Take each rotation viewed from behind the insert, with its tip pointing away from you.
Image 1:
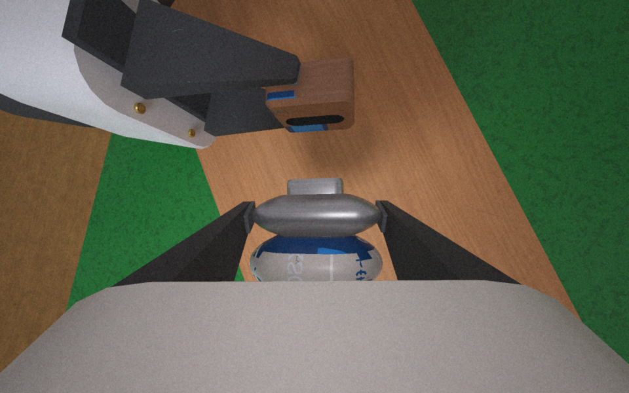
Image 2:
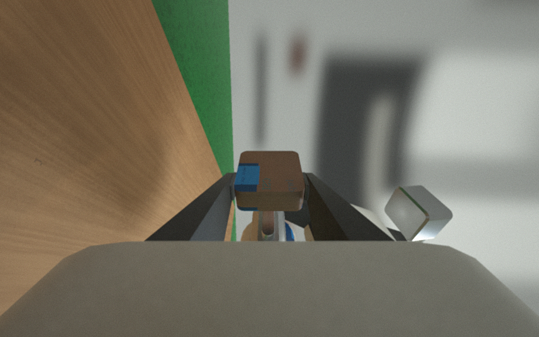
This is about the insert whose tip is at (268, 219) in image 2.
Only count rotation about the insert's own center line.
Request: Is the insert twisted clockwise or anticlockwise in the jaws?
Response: Anticlockwise
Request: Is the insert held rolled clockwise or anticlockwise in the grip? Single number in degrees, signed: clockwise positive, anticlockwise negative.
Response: -9
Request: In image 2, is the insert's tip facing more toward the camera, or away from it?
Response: Toward
